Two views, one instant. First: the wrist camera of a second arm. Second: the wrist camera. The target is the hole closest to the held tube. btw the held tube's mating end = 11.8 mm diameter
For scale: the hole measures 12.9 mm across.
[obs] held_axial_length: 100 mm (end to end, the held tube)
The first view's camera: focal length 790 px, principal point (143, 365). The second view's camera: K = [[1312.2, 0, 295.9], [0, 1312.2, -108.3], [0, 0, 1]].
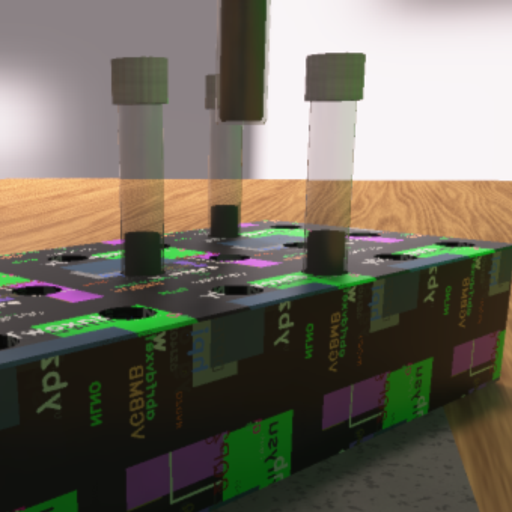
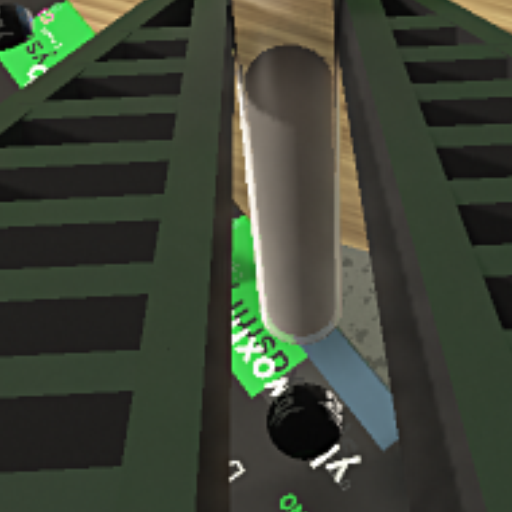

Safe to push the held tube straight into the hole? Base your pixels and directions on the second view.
Yes. It's lined up and straight, so push it straight in.
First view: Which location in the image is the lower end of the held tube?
(240, 124)
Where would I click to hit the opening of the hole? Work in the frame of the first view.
(237, 290)
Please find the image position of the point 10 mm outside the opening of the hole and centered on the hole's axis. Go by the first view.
(238, 249)
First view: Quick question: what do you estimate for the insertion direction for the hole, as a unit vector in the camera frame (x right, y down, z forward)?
[0.02, 0.96, 0.29]
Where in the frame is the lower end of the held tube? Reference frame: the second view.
(301, 309)
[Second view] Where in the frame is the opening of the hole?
(305, 420)
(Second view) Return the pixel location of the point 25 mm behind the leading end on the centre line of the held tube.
(296, 218)
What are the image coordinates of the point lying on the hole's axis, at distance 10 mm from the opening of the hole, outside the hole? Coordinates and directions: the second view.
(303, 395)
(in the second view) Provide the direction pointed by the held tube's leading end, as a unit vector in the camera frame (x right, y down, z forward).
[0.03, 0.70, 0.71]
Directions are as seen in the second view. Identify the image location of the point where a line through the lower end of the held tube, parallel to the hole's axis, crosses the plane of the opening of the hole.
(307, 420)
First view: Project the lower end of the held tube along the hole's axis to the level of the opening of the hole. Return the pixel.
(237, 290)
